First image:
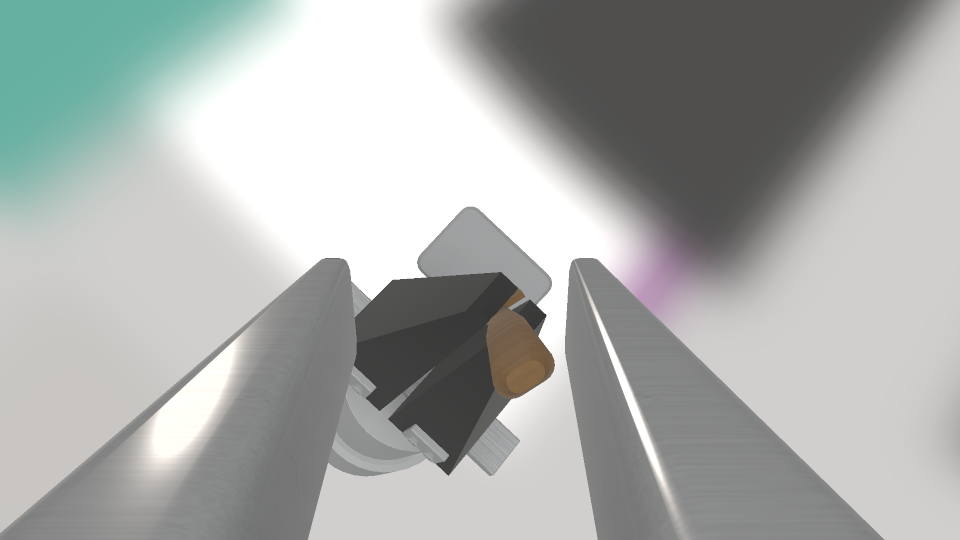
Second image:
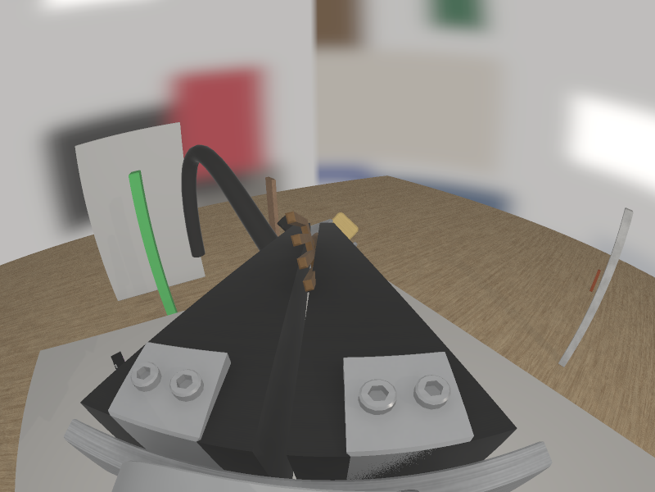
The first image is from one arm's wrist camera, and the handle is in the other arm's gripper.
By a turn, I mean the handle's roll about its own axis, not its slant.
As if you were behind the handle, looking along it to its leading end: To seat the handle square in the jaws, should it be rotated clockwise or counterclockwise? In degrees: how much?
14 degrees clockwise
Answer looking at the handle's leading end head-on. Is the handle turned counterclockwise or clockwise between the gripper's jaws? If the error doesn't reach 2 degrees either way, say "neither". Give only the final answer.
clockwise
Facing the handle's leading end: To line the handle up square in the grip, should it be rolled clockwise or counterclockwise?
counterclockwise
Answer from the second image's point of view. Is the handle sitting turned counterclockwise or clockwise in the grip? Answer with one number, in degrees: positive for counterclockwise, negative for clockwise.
+14
